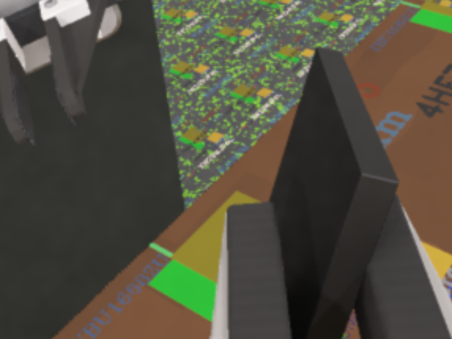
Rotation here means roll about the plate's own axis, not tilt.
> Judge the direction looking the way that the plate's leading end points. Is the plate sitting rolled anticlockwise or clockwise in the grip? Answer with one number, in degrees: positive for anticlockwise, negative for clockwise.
-20
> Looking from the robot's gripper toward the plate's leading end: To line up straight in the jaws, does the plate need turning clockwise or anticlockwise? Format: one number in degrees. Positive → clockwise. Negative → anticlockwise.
-20
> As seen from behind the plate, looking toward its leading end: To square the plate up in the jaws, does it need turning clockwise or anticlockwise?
anticlockwise
